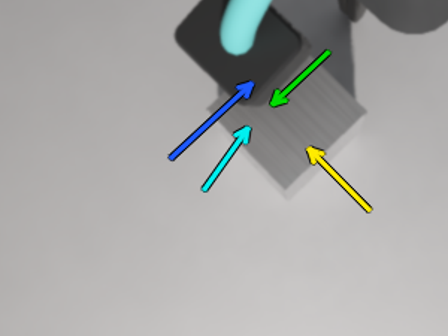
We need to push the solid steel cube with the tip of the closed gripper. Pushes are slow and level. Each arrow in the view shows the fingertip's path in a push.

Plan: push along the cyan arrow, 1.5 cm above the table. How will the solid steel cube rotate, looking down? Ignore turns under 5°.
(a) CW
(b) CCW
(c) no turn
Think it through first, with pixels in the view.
The push goes from (204, 189) to (247, 128).
In the view, it goes mostly up.
The center of mass is at (288, 122). Projected to the push's height, it's at (288, 127).
The push's line passes left of the center of mass.
Pushing up, left of the center of mass, turns it clockwise.
Answer: a
